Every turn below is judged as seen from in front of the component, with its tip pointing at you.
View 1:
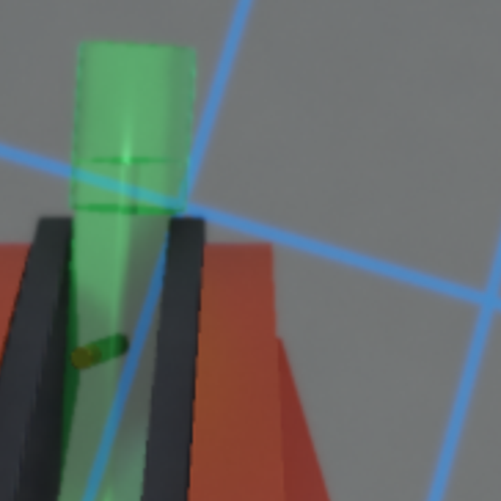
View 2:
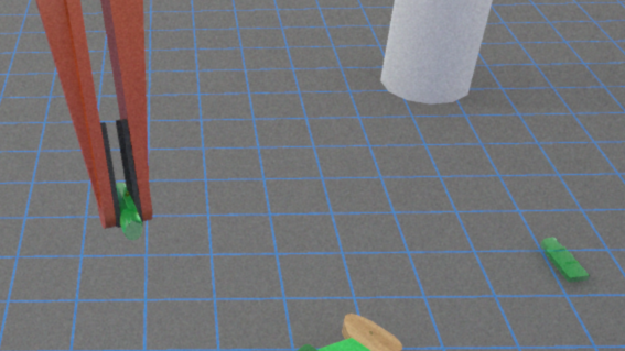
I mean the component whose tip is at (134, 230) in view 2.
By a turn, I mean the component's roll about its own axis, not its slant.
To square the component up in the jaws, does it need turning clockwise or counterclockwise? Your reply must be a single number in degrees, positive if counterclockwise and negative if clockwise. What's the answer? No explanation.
14
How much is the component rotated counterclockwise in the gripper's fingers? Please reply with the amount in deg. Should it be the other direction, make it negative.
-14
